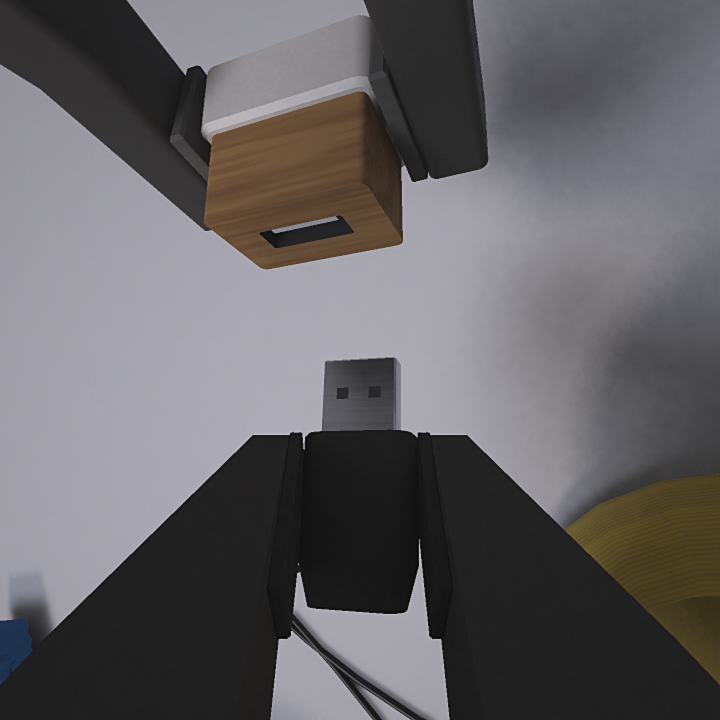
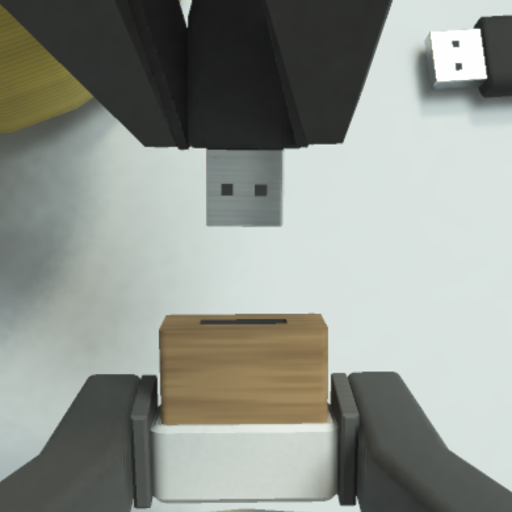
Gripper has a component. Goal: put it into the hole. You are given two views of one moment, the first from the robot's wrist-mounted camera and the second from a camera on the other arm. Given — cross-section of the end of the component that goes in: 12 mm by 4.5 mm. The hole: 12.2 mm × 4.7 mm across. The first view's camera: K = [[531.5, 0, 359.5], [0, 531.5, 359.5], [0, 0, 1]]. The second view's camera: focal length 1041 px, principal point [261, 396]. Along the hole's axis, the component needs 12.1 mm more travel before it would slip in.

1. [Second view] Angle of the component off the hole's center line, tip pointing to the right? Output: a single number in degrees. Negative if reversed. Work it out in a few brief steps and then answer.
Tip at [245, 225]
30 mm back along its center line: [246, 27]
If it were straight, that would be at [243, 27]
The difference has a component of 3.2 px to the right
At about 6.54 px/mm, that's 3.2 / 6.54 = 0.5 mm
Its tail end leans asin(0.5 / 30) = 1° that way, so its tip points to the left
Answer: -1
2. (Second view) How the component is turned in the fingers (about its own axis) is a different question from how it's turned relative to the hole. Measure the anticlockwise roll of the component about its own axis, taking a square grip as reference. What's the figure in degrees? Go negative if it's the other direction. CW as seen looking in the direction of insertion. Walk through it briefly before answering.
Across its tip, its midline runs from [207, 225] to [282, 226]
Square in the fingers, that would run from [210, 224] to [280, 227]
So it's rolled about 16° anticlockwise
Answer: +16
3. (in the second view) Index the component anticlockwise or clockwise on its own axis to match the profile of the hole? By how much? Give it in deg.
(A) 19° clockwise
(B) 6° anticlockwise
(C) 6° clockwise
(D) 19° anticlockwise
B
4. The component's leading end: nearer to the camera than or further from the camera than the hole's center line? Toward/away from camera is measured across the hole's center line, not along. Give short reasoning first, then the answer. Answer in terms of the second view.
The second view: tip at [245, 225], hole at [243, 321]
The first view: tip at [363, 362], hole at [306, 232]
Let g be the gap along the axis, d the offset away from the second view's camera, and s the offset to the right in the second view
s ≈ 0.4 mm
In the second view it looks 15.2 mm out along the axis: 0.99 g + 0.15 d = 15.2
In the first view it looks 10.1 mm across the axis (right is positive): 0.47 d - 0.88 s = 10.1
Solving: g = 12.0 mm, d = 22.2 mm
Answer: Further
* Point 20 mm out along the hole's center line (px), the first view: [301, 376]
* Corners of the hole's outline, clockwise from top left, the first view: [258, 232], [341, 214], [355, 232], [275, 248]
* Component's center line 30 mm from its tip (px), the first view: [358, 554]
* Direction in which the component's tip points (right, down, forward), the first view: [0.02, -0.96, 0.29]
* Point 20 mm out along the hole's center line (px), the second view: [242, 177]
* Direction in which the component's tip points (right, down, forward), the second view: [-0.01, 0.97, 0.23]
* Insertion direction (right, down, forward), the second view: [0.01, 0.98, 0.22]
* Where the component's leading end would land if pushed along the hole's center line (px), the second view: [245, 301]
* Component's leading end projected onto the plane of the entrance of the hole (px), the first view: [363, 294]
